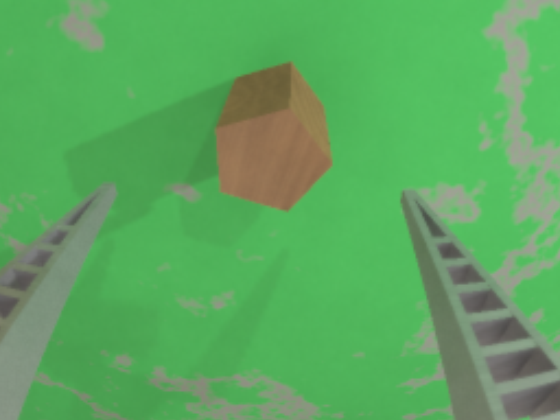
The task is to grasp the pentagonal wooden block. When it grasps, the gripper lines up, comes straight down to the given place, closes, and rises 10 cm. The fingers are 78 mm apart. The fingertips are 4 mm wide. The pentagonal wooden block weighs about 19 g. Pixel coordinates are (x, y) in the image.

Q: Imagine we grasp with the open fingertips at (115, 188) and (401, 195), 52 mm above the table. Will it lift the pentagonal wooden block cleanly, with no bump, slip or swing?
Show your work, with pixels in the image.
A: Way in: clear.
Between the pads: nothing. They close 11 mm short of it.
Answer: No
